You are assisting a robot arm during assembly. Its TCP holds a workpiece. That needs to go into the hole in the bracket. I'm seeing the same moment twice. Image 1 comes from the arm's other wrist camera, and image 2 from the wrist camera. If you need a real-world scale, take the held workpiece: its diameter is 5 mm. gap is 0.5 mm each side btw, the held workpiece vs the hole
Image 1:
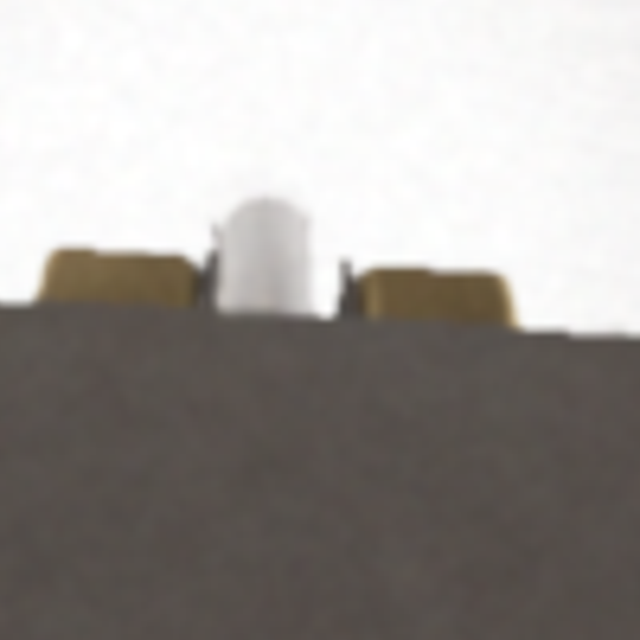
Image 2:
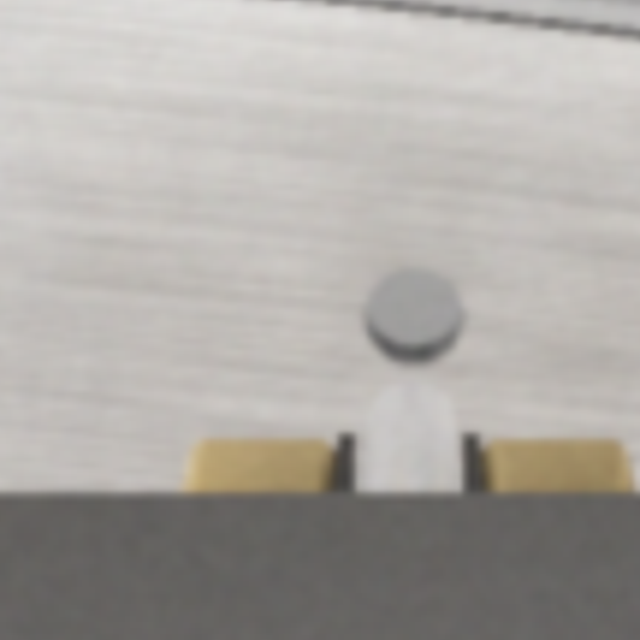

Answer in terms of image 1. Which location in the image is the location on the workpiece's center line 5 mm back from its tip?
(266, 272)

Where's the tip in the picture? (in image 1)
(265, 238)

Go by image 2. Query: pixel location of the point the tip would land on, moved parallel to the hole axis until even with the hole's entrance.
(411, 362)

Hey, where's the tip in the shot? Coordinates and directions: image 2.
(411, 424)

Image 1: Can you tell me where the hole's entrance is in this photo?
(260, 219)

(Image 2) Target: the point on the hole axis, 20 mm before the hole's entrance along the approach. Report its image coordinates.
(414, 431)

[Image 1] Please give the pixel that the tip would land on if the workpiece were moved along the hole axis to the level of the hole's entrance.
(266, 171)

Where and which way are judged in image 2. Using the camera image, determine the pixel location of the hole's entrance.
(413, 317)

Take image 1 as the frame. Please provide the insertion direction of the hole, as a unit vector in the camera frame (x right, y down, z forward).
[0.00, -0.35, 0.94]

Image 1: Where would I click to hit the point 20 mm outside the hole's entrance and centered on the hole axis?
(259, 355)

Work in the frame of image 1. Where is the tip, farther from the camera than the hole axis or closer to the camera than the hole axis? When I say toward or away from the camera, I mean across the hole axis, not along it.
closer

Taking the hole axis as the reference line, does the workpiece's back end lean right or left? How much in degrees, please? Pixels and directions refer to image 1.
0 degrees

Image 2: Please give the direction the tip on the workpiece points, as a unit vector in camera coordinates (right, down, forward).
[0.01, -0.35, 0.94]

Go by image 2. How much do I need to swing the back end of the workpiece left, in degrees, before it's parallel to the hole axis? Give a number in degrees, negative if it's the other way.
0

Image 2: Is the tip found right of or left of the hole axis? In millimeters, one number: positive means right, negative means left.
0
